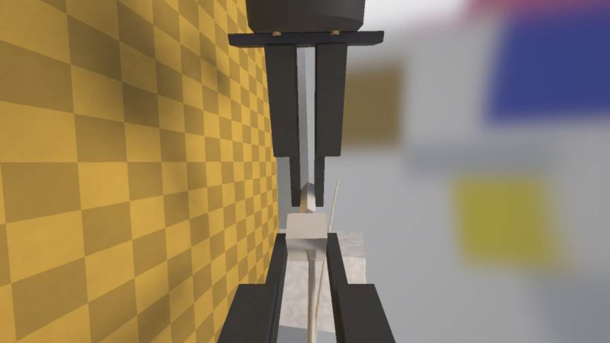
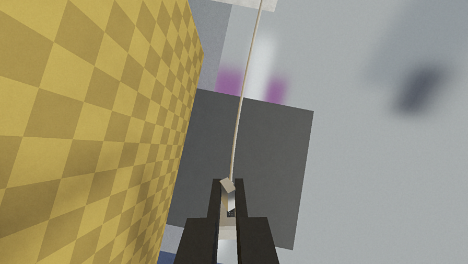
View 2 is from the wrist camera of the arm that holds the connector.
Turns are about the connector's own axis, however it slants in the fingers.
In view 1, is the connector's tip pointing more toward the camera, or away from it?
Toward
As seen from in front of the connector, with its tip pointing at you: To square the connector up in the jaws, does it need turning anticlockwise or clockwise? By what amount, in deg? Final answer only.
30° anticlockwise
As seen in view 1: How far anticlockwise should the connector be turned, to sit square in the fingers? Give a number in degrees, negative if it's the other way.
30
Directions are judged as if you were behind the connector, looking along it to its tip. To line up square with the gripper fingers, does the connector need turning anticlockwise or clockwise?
Clockwise
